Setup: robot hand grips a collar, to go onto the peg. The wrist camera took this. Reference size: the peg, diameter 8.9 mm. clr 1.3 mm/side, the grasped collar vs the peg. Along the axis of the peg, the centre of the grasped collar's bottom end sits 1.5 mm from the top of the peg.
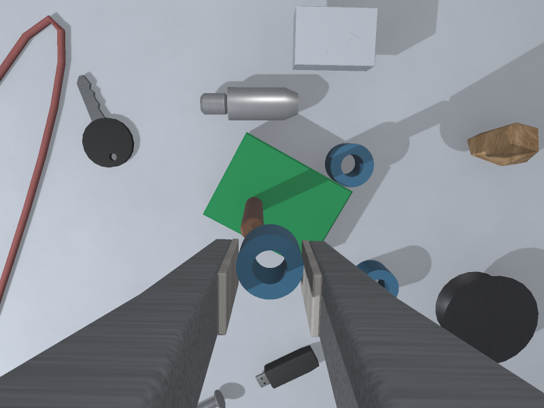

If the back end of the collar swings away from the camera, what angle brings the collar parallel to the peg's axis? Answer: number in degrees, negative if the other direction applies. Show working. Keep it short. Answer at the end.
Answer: If it were straight, the collar would be seen about 17° from end-on
It's seen about 16° from end-on
Its back end leans 17 - 16 = 1° closer to the camera, so its leading end points farther from the camera
=> 1
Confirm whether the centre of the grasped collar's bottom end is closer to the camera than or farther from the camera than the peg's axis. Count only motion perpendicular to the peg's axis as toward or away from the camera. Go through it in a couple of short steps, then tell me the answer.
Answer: Leading end at (270, 253), peg at (252, 229)
Gap along the axis ≈ 1.5 mm
Pushed straight on, it lands at (269, 251)
Its miss has a component of 22.4 px farther from the camera
Scale that way ≈ 2.56 px/mm
Offset = 22.4 / 2.56 = 8.8 mm
=> Farther
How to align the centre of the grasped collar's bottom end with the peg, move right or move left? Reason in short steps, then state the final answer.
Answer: Leading end at (270, 253), peg at (252, 229)
Gap along the axis ≈ 1.5 mm
Pushed straight on, it lands at (269, 251)
Its miss has a component of 17.4 px right
Scale that way ≈ 2.65 px/mm
Offset = 17.4 / 2.65 = 6.6 mm
=> Left
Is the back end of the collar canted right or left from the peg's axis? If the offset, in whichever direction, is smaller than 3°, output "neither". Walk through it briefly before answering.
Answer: Leading end at (270, 253)
10 mm back along its center line: (269, 260)
If it were straight, that would be at (270, 261)
The difference has a component of 0.9 px left
At about 2.86 px/mm, that's 0.9 / 2.86 = 0.3 mm
Its back end leans asin(0.3 / 10) = 2° that way, so its leading end points right
=> neither
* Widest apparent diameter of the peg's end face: 19 px
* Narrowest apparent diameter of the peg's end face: 18 px
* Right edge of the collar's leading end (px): (299, 252)
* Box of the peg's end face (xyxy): [242, 220, 261, 239]
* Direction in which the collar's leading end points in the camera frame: [0.00, -0.16, 0.99]
